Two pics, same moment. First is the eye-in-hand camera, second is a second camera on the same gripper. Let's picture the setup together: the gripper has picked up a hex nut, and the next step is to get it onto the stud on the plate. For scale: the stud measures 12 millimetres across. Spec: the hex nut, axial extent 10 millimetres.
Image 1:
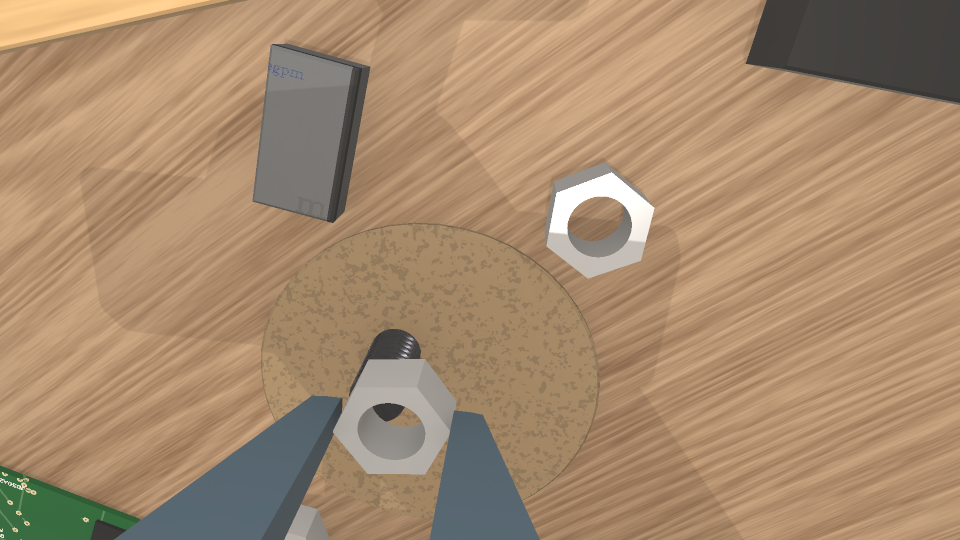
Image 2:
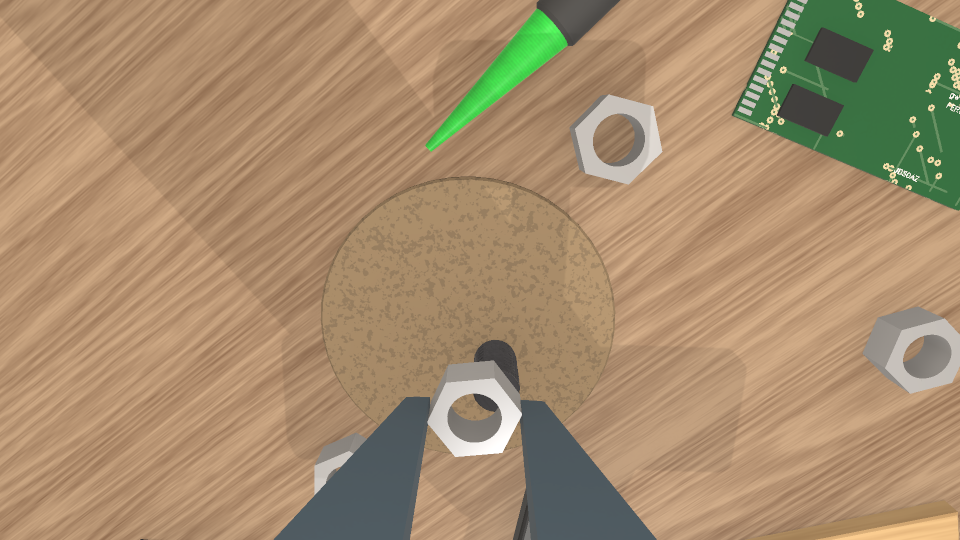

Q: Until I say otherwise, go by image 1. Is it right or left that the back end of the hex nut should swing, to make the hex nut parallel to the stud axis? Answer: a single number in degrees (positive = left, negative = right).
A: 0.0

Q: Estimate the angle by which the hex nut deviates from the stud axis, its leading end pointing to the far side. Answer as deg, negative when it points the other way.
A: 0.0

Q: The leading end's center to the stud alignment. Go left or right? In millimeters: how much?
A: left, 4.8 mm

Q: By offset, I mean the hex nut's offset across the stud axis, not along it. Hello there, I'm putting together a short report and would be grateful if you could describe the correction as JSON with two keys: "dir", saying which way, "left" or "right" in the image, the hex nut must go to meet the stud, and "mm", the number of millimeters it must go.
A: {"dir": "left", "mm": 4.8}

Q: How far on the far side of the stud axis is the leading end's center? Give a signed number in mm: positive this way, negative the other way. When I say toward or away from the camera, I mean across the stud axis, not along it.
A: -2.6

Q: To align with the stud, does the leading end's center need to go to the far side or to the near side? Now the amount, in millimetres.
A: far side, 2.6 mm
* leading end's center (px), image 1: (401, 400)
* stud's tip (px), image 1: (376, 399)
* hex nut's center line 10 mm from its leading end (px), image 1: (391, 431)
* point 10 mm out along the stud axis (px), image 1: (364, 430)
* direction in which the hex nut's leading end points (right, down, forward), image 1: [0.06, -0.37, 0.93]
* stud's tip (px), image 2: (496, 391)
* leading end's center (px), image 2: (475, 397)
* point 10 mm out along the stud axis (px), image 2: (497, 411)
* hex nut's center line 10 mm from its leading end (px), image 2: (474, 418)
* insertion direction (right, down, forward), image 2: [0.01, -0.26, 0.97]
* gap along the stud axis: 1.1 mm
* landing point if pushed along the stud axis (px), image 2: (475, 395)
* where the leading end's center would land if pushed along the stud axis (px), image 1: (402, 397)

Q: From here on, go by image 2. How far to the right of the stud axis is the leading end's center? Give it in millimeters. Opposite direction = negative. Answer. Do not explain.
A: -5.3
